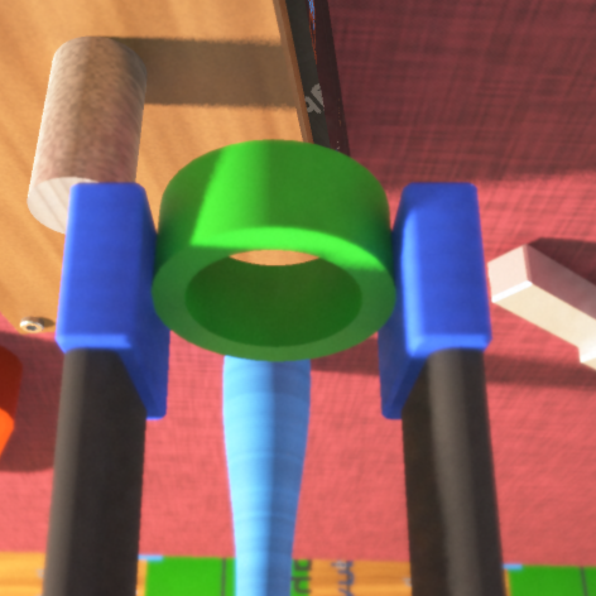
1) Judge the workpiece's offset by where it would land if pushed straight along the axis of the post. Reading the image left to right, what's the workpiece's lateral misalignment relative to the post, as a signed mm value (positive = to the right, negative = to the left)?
+22.4 mm
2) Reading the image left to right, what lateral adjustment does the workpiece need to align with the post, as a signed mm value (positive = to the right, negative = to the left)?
-22.4 mm
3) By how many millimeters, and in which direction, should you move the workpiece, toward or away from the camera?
12.5 mm away from the camera
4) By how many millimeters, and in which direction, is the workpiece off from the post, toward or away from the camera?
12.5 mm toward the camera
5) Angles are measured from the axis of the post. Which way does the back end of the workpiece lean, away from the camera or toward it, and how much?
Toward the camera, 3 degrees.
